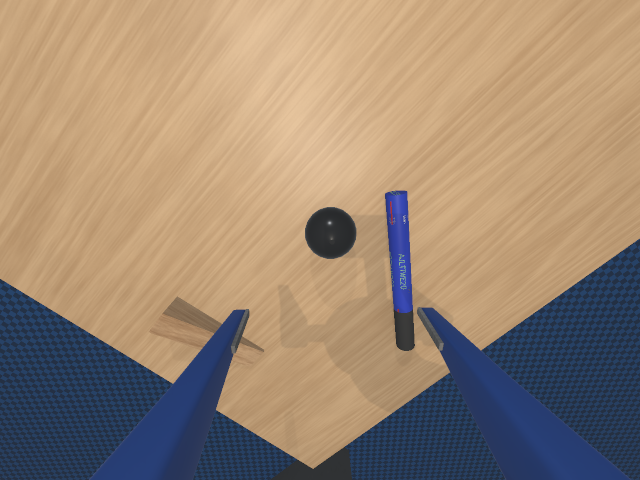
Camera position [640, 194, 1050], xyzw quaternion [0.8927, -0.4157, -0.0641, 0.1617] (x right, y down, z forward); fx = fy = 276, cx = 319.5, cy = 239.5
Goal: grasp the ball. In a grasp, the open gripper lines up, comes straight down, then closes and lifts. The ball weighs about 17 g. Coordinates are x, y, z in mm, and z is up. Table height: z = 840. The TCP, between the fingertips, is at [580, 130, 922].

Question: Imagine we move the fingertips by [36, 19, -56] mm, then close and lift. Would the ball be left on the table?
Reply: Yes.

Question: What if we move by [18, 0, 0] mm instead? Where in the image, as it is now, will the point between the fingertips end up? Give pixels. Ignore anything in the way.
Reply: [355, 288]

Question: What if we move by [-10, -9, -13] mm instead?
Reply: [333, 317]
